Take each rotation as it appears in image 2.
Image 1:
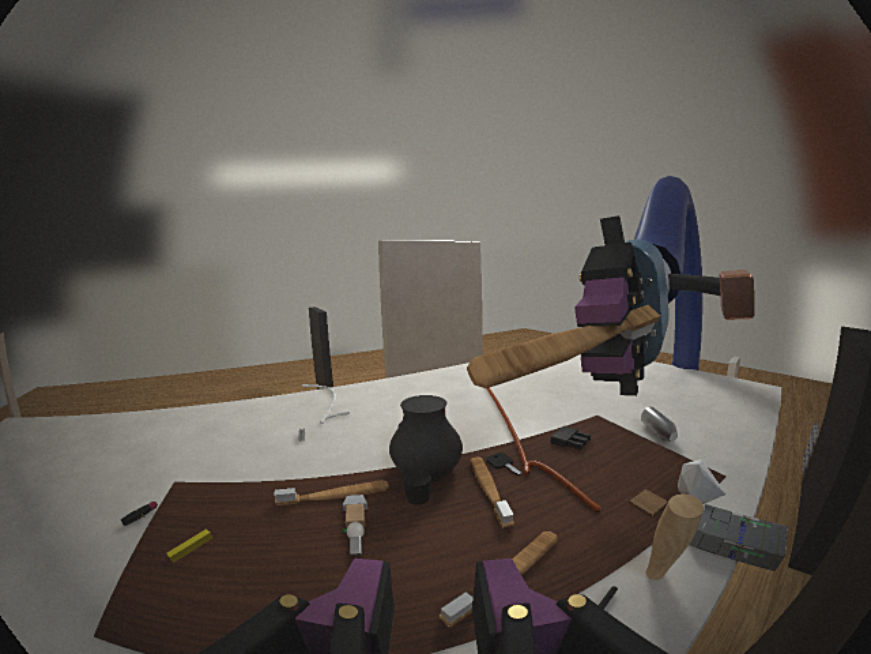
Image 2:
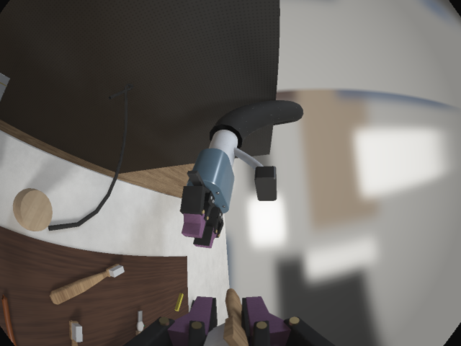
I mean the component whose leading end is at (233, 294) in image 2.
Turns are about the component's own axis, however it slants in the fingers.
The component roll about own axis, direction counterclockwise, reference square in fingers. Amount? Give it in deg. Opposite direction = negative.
32
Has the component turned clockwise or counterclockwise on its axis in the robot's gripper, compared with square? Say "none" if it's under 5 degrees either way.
Counterclockwise
